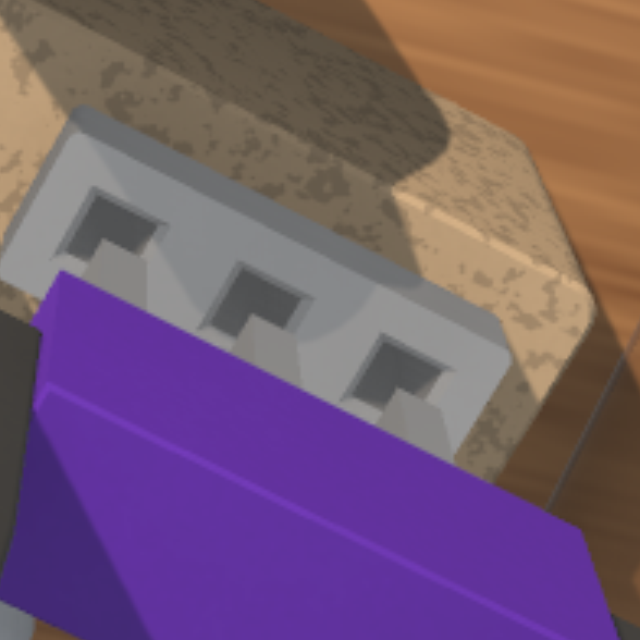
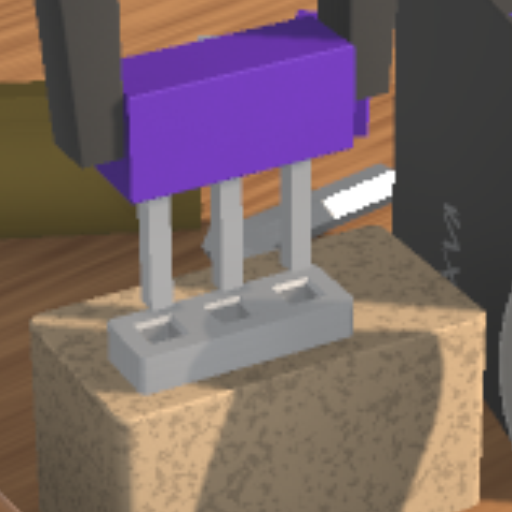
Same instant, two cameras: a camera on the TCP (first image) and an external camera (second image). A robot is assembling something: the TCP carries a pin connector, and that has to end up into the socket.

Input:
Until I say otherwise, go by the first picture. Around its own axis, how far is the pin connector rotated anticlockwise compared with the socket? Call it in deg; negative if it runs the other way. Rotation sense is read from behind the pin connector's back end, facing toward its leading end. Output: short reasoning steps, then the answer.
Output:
Across its leading end, its midline runs from (91, 259) to (428, 429)
Matched to the socket, that would run from (91, 259) to (428, 429)
So it's rolled about 0°
=> 0
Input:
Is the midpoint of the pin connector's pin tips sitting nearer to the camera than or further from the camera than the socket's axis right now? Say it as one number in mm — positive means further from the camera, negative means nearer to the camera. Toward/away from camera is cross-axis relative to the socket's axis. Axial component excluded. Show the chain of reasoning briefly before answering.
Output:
The first picture: leading end at (261, 345), socket at (255, 315)
The second picture: leading end at (227, 284), socket at (231, 309)
Let g be the gap along the axis, d the offset away from the first picture's camera, and s the offset to the right in the first picture
s ≈ 0.3 mm
In the first picture it looks 2.2 mm out along the axis: 0.38 g + 0.92 d = 2.2
In the second picture it looks 4.0 mm out along the axis: 0.86 g + 0.26 d - 0.44 s = 4.0
Solving: g = 4.7 mm, d = 0.5 mm
=> 0.5
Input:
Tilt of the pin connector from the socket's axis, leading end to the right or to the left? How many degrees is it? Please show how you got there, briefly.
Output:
Leading end at (261, 345)
30 mm back along its center line: (279, 544)
If it were straight, that would be at (276, 544)
The difference has a component of 2.5 px to the right
At about 16.79 px/mm, that's 2.5 / 16.79 = 0.1 mm
Its back end leans asin(0.1 / 30) = 0° that way
=> 0°
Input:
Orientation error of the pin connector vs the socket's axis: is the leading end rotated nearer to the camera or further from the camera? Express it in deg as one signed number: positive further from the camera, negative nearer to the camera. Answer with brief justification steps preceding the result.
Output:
If it were straight, the pin connector would be seen about 23° from end-on
It's seen about 23° from end-on
Its back end leans 23 - 23 = 0°
=> 0
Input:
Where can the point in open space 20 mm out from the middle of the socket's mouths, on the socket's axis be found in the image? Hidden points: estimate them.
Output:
(264, 432)
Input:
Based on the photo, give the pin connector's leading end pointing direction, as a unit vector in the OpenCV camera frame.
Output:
[0.00, -0.26, 0.96]
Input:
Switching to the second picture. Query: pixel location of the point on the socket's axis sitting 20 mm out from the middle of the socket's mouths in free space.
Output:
(229, 196)
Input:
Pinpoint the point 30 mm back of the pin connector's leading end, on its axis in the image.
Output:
(224, 110)
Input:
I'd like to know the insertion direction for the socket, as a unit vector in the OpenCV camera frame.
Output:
[0.00, 0.90, 0.43]
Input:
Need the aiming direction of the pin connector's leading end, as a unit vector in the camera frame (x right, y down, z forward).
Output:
[0.00, 0.90, 0.44]
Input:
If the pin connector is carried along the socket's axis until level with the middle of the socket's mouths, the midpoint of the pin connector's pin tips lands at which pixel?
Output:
(228, 310)
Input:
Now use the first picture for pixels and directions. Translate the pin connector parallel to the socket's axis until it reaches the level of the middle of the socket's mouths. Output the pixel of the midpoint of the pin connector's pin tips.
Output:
(259, 320)
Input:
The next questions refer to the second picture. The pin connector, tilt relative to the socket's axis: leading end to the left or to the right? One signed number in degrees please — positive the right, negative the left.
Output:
0
